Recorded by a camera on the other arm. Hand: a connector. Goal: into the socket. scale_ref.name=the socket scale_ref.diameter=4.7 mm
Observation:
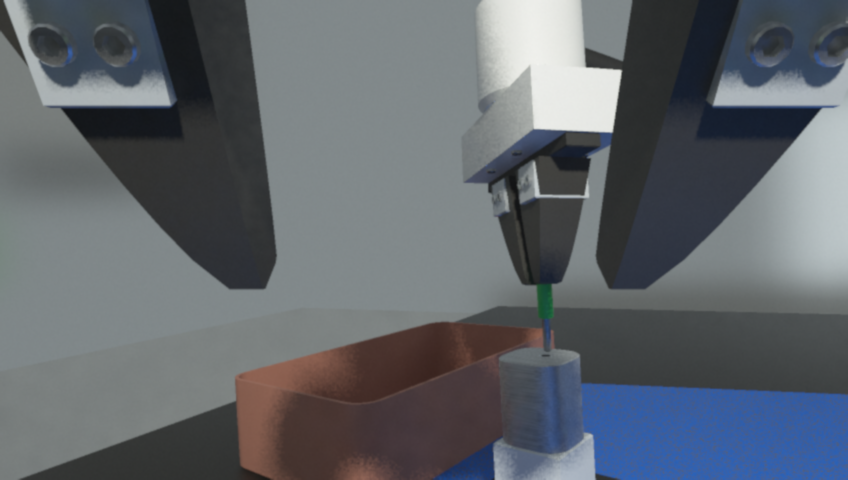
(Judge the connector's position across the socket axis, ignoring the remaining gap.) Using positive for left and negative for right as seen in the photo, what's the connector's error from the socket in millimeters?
-1 mm
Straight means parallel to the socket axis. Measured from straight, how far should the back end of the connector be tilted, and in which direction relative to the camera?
12°, away from the camera
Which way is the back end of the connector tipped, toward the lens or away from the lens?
Toward the lens
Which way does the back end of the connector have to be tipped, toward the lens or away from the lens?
Away from the lens
